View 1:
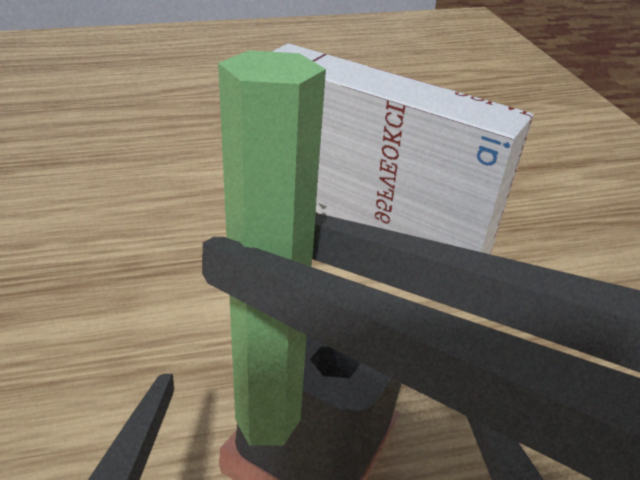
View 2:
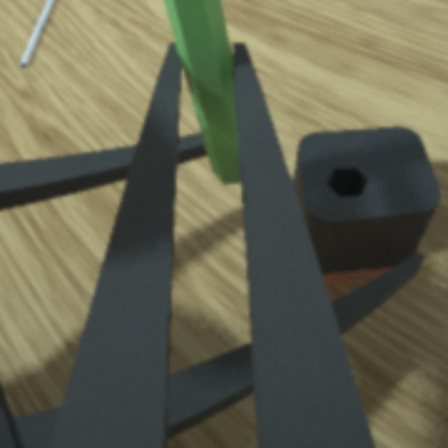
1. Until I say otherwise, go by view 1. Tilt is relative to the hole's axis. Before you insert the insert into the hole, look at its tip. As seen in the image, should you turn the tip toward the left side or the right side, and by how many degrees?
The left side, 4 degrees
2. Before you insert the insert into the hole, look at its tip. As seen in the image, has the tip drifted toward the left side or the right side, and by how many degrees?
The right side, 4 degrees
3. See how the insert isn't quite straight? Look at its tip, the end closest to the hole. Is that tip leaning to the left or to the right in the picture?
Right
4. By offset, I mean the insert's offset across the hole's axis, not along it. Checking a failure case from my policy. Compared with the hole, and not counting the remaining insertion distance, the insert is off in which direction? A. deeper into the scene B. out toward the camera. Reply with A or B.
B
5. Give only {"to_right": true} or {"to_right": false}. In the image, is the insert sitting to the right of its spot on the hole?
{"to_right": false}
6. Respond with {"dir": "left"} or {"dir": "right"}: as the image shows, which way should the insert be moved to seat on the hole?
{"dir": "right"}
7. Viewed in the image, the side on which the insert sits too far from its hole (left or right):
Left
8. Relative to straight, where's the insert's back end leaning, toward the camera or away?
It's leaning toward the camera.
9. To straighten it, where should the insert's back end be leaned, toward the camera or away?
It should be leaned away from the camera.
